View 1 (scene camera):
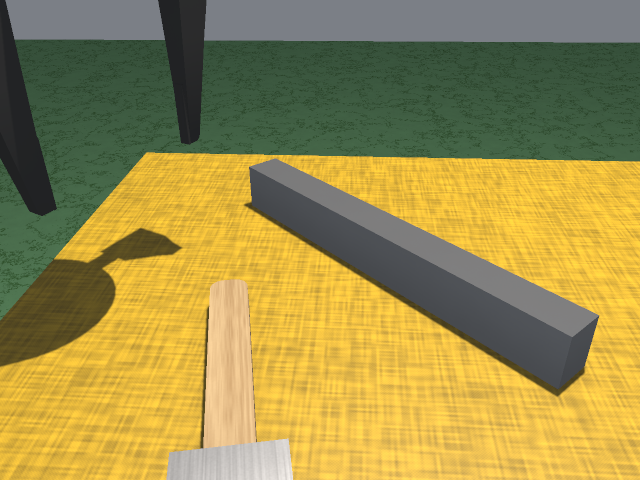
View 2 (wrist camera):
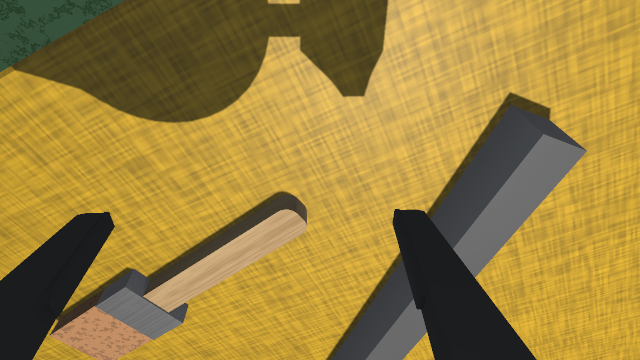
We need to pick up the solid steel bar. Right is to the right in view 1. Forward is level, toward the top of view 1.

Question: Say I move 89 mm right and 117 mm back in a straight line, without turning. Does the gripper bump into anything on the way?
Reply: No
